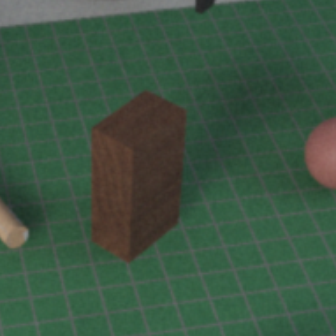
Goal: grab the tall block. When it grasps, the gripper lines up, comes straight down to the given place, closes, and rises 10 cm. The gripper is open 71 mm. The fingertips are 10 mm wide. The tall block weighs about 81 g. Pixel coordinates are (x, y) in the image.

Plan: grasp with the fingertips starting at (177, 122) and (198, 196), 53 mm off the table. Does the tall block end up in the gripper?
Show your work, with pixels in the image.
Way in: clear.
The fingers overlap it by 36 mm from their tips.
They meet a corner or a slope.
That's too steep for friction to hold.
Answer: No
